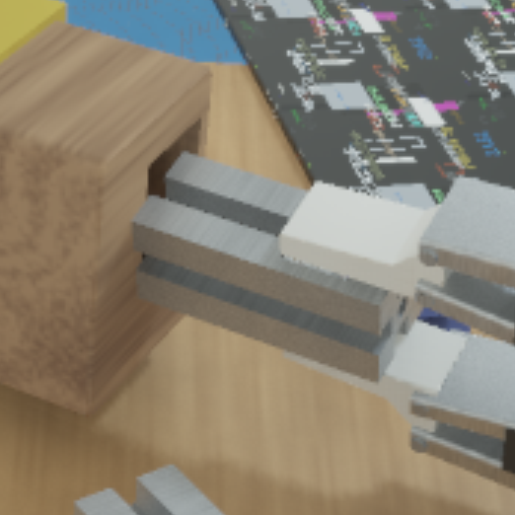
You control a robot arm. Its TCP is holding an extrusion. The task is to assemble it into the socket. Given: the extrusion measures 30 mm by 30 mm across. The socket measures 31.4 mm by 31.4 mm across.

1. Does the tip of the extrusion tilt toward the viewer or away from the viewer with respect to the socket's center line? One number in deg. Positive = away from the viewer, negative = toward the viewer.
1
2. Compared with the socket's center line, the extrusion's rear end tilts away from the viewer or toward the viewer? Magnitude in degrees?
toward, 1 deg
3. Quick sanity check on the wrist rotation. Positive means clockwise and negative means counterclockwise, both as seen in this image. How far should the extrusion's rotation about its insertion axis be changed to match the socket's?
13°
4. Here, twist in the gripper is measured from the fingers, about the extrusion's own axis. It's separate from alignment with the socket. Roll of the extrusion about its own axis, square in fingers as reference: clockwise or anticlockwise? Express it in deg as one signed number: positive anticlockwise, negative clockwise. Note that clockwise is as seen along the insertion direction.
0
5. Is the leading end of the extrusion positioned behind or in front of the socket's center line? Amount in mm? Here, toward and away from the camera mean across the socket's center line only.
Unclear from this view: probably between 7.0 mm in front and 3.0 mm behind. I'd look again from closer, or from another side.
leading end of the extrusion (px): (160, 224)
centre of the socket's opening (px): (172, 188)
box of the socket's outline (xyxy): [142, 115, 201, 262]
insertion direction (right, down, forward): [-0.87, -0.30, 0.40]
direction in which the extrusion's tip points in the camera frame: [-0.86, -0.30, 0.41]
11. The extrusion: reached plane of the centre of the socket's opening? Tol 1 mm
yes
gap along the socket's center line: 0.4 mm
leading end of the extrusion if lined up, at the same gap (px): (173, 189)
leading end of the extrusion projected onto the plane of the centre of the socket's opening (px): (159, 224)
